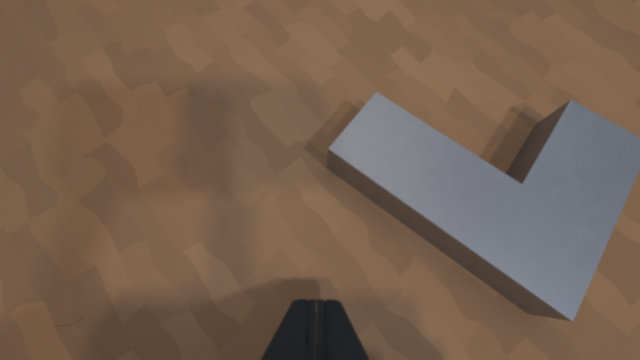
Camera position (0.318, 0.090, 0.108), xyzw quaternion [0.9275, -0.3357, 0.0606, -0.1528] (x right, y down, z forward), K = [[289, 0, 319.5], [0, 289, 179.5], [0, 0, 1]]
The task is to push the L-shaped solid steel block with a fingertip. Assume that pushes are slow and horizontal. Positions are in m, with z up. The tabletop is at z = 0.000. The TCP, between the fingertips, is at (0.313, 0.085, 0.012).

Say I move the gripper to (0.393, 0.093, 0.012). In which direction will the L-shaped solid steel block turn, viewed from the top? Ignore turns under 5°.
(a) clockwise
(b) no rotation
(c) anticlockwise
a
